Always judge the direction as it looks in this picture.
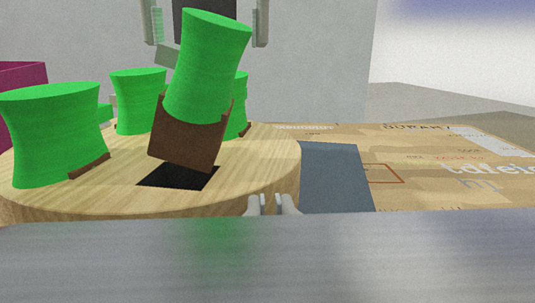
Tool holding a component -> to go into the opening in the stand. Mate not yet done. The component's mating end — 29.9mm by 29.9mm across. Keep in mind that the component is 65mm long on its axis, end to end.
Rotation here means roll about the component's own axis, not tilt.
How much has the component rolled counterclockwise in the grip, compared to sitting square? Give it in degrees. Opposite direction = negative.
-0.5
